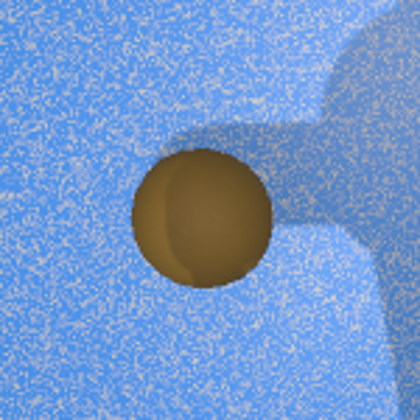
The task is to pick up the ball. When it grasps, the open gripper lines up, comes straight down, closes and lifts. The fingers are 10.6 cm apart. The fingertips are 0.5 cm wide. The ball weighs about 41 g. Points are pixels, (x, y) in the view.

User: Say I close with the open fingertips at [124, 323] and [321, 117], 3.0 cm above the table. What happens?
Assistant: It's held firmly, and lifts cleanly.
